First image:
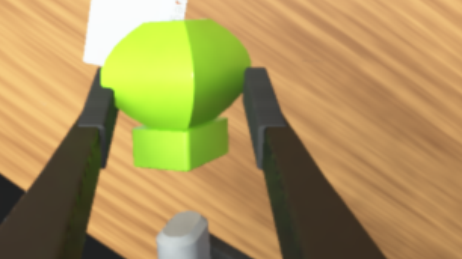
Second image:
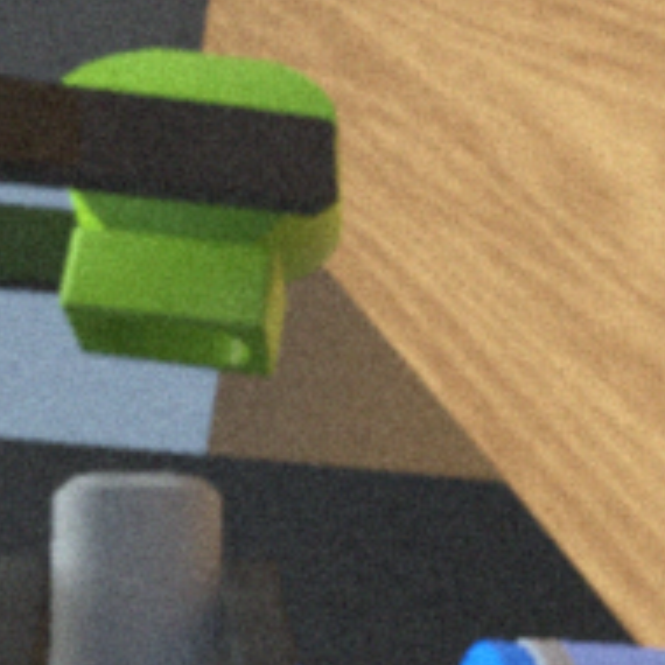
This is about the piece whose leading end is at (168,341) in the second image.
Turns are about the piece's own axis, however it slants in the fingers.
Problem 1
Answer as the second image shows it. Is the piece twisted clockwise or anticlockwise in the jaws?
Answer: Anticlockwise

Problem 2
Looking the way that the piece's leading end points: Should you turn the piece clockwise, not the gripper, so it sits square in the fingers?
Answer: No

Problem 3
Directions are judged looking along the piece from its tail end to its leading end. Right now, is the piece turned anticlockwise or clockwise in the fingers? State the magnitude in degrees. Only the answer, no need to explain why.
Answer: Clockwise, 28.3°

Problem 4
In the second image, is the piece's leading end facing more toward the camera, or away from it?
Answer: Toward
